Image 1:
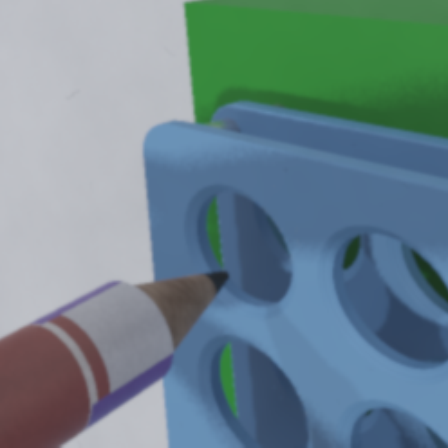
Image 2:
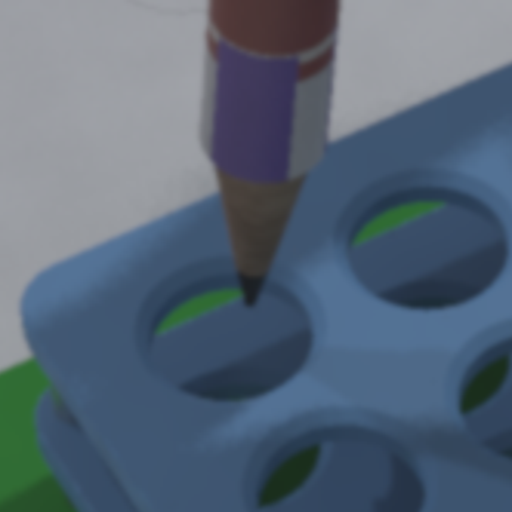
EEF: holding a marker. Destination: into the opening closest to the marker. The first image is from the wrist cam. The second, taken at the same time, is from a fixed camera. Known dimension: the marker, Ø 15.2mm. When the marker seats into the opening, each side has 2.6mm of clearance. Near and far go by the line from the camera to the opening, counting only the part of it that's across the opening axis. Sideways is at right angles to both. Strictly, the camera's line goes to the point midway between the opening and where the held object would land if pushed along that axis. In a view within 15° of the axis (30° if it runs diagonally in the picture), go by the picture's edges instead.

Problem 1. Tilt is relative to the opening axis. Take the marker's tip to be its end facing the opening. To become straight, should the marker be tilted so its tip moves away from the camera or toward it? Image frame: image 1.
It should be tilted so its tip moves toward the camera.
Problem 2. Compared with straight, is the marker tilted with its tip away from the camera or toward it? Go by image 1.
It's tilted with its tip away from the camera.
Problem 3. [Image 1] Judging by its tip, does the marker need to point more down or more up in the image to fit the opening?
down
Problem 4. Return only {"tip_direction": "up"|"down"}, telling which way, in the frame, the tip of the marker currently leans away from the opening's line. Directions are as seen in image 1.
{"tip_direction": "up"}
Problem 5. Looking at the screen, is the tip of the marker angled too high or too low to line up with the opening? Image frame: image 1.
Too high
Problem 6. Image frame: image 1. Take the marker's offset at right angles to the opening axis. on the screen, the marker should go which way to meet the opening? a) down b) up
b
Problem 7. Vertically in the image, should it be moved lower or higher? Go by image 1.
Higher
